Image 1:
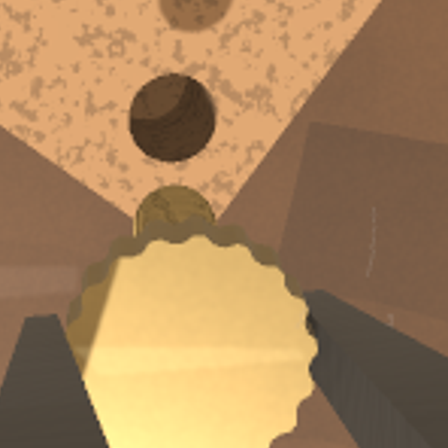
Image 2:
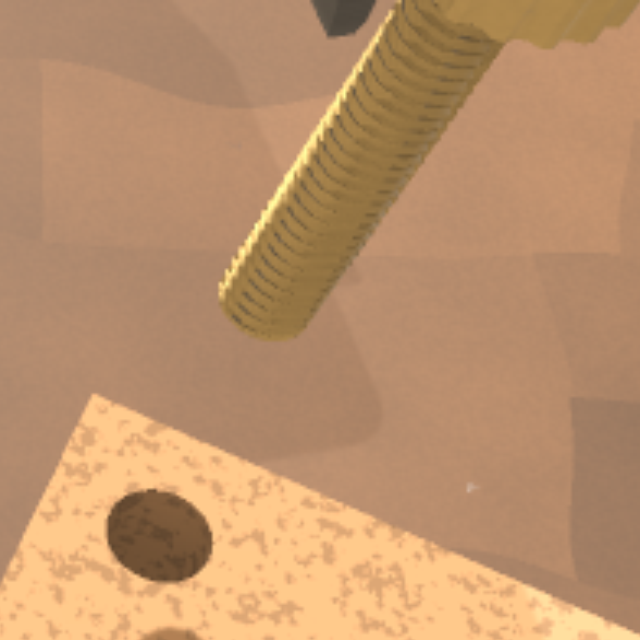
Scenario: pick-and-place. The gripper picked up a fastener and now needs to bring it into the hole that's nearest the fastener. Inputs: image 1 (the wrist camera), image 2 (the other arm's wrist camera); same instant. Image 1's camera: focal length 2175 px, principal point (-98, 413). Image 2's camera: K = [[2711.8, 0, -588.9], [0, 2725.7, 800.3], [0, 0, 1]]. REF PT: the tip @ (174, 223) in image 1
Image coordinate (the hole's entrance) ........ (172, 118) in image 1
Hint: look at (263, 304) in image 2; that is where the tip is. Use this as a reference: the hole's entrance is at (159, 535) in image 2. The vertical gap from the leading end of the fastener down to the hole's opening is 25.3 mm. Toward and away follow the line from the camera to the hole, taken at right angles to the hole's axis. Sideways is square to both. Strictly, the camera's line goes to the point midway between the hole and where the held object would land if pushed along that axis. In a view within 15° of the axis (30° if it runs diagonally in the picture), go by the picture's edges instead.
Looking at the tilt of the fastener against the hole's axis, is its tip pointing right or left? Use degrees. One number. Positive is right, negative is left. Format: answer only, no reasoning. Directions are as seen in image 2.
-4

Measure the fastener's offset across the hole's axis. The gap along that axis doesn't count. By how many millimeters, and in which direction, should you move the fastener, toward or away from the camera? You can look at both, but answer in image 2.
6 mm toward the camera

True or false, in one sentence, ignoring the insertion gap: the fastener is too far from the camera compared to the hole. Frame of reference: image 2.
True, it is too far from the camera.

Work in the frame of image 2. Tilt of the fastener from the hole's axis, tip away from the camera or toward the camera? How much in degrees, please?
4° toward

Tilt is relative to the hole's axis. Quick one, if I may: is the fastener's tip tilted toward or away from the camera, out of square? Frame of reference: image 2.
Toward
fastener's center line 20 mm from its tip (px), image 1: (179, 273)
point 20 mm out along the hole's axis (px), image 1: (195, 151)
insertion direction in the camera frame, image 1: [0.01, -0.29, 0.96]
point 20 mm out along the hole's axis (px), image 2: (232, 406)
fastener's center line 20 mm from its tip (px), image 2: (373, 138)
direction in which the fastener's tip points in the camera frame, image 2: [-0.13, 0.45, 0.88]
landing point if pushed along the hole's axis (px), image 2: (169, 475)
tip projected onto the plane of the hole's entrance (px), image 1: (147, 174)
